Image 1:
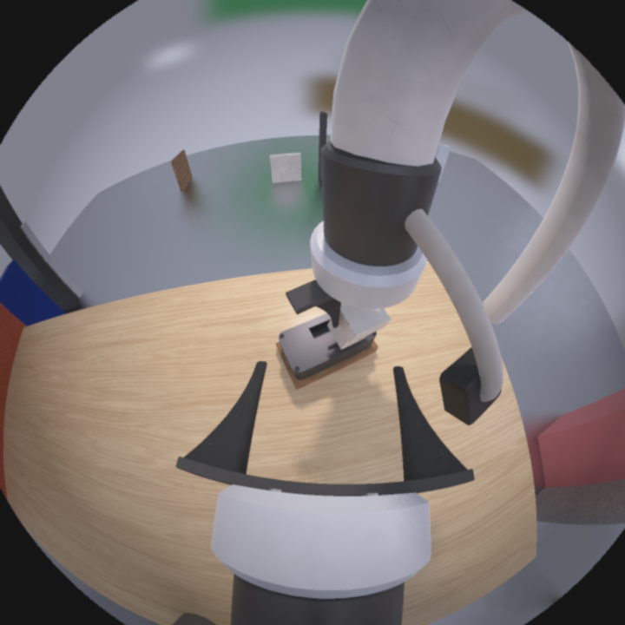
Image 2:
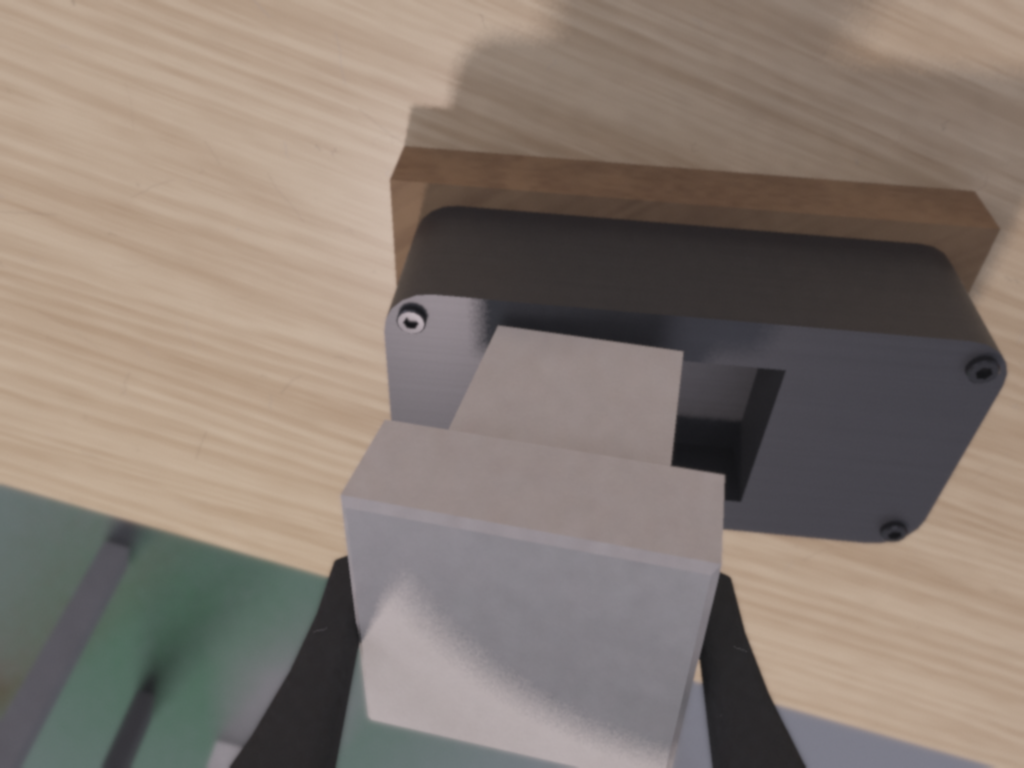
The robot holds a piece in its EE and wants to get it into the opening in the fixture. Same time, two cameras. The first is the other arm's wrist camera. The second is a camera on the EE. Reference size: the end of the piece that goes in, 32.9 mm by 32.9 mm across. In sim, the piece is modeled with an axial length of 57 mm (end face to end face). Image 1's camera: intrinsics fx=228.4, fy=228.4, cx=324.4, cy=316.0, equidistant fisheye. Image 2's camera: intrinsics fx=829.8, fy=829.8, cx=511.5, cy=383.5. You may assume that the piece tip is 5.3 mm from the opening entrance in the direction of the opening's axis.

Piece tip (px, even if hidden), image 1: [345, 332]
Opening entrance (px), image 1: [328, 334]
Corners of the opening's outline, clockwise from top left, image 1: [308, 328], [335, 316], [349, 340], [322, 353]
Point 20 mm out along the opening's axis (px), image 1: [329, 326]
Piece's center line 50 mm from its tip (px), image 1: [360, 311]
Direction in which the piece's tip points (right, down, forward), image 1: [-0.21, 0.48, 0.85]
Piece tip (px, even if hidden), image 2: [582, 410]
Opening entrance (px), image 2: [668, 432]
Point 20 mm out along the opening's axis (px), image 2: [673, 510]
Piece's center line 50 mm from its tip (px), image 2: [526, 618]
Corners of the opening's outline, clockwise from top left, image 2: [584, 352], [786, 370], [741, 502], [567, 485]
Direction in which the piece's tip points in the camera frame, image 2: [0.22, -0.55, 0.80]
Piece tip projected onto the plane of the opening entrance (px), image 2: [583, 392]
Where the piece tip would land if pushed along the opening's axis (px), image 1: [345, 334]
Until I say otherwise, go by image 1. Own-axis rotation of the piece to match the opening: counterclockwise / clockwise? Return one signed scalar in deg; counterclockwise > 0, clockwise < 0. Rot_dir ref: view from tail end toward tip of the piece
-2
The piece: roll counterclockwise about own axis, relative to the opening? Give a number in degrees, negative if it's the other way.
+2
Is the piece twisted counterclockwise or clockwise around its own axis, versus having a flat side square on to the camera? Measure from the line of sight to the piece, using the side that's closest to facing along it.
Clockwise
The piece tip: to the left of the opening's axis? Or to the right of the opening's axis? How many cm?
Right, 1.93 cm
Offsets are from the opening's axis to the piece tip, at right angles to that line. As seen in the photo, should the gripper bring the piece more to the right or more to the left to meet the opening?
It should bring it more to the left.
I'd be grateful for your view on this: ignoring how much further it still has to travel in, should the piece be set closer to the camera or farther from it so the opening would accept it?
closer
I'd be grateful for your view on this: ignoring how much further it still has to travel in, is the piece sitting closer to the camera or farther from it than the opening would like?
farther
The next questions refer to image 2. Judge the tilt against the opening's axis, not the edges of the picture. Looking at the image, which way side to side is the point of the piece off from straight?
Right
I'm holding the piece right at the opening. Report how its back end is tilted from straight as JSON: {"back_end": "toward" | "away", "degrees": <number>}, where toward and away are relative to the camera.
{"back_end": "toward", "degrees": 8}
